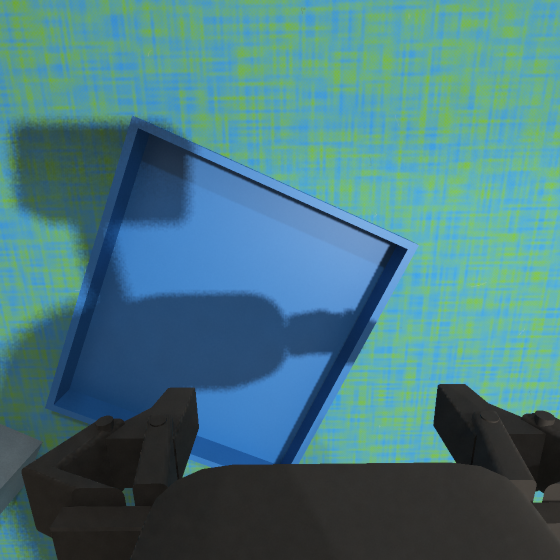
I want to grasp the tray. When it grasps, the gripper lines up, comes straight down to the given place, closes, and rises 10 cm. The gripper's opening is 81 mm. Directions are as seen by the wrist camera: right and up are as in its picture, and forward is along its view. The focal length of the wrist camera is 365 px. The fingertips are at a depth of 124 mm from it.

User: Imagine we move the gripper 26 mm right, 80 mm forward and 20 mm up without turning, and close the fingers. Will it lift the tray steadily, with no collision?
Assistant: Yes

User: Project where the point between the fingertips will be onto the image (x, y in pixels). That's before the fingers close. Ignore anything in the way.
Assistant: (348, 322)

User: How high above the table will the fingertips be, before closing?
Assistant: 8 mm
